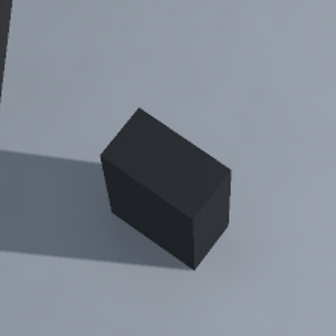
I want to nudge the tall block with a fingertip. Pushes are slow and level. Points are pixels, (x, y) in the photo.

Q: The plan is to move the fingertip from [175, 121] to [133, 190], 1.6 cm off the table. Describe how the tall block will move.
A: It slides, and turns counterclockwise by about 35° (seen from above).
